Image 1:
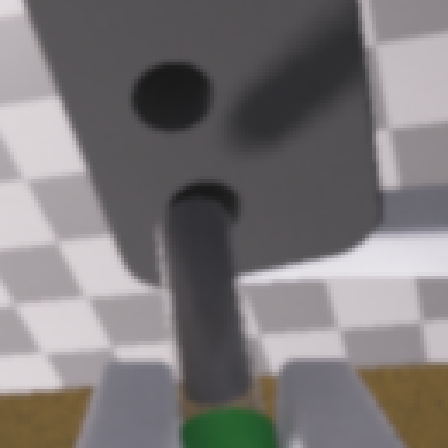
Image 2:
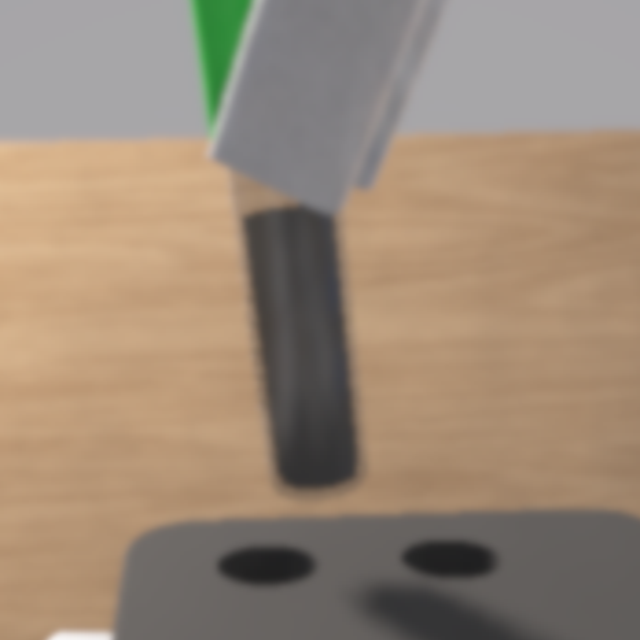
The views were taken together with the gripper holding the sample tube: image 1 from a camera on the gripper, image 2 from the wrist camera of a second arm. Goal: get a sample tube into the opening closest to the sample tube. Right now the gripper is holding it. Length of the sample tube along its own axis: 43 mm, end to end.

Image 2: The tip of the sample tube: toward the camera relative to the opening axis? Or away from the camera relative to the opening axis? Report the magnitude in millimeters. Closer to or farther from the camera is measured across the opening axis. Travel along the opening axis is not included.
1.2 mm away
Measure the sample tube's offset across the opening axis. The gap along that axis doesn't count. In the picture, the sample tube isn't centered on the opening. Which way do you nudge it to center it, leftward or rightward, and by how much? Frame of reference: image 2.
Leftward, 5.0 mm
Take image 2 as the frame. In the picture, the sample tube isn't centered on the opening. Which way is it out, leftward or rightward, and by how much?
Rightward, 5.0 mm
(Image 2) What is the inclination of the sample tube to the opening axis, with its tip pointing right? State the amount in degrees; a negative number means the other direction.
7
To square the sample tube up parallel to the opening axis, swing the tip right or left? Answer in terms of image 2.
left
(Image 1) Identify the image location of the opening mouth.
(204, 210)
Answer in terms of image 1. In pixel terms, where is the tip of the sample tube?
(193, 222)
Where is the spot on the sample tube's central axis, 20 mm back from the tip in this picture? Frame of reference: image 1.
(212, 355)
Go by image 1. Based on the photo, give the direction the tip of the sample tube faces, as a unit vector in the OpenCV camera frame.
[-0.09, -0.84, 0.54]
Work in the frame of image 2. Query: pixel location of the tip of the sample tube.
(319, 483)
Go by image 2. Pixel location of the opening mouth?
(267, 564)
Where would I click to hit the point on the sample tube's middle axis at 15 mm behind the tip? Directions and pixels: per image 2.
(300, 322)
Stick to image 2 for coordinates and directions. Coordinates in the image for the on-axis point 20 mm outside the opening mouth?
(263, 354)
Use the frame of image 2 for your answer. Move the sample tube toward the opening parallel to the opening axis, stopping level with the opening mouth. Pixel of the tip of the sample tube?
(319, 559)
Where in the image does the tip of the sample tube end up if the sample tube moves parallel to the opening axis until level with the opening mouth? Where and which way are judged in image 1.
(189, 181)
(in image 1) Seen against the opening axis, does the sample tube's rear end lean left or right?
right
